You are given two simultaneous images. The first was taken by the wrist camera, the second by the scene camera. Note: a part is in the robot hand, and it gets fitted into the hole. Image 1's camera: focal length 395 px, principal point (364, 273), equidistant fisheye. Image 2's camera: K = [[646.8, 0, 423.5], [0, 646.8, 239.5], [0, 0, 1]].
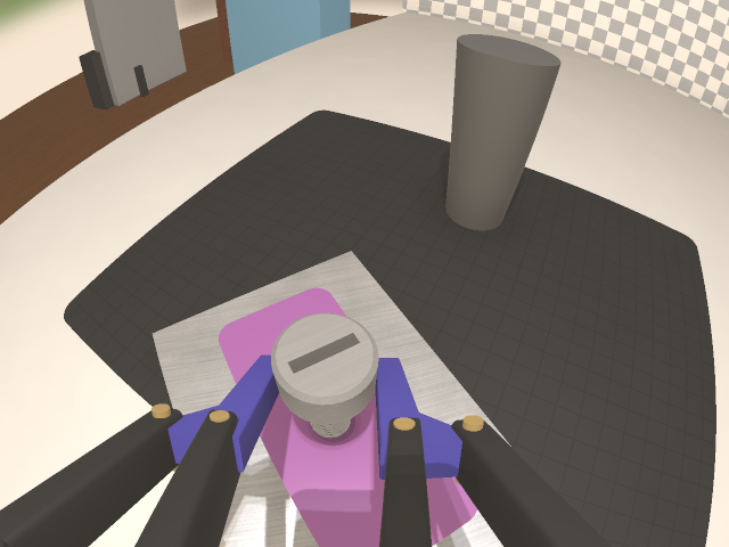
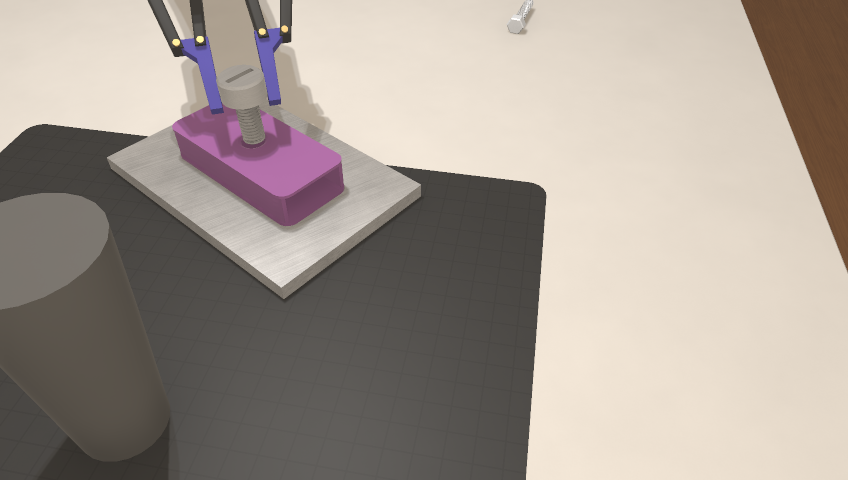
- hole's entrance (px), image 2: (253, 139)
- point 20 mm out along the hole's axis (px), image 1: (330, 400)
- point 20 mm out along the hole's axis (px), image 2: (247, 115)
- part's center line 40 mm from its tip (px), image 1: (325, 369)
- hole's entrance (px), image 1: (333, 420)
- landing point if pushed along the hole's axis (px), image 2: (254, 139)
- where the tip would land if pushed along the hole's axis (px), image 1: (330, 421)
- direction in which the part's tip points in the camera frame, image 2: [0.01, 0.71, 0.71]
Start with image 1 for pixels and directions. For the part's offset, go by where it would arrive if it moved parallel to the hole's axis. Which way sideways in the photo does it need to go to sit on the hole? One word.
right
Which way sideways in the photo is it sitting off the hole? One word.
left
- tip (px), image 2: (254, 138)
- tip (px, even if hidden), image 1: (330, 419)
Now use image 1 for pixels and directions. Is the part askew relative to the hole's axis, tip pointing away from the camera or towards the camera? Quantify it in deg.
0°
